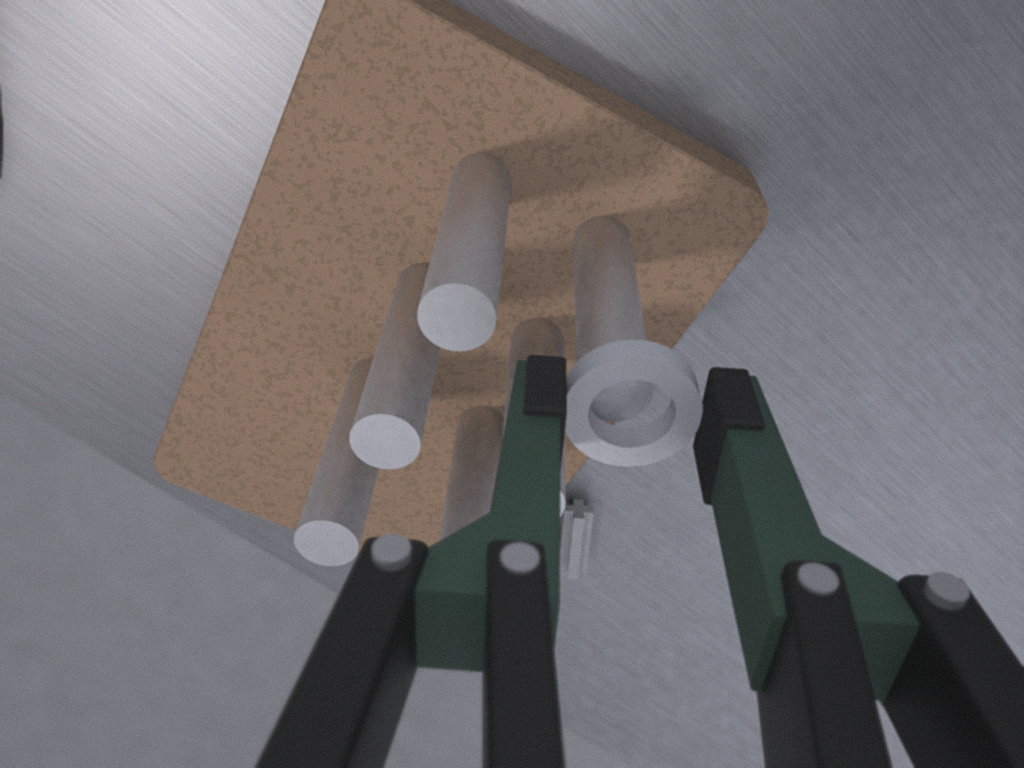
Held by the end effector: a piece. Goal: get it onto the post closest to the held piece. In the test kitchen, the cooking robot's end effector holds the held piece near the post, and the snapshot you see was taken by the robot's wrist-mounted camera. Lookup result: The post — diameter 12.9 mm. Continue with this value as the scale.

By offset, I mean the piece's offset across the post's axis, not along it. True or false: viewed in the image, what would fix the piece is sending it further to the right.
False
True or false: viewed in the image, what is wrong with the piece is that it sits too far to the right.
True
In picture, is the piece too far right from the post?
Yes
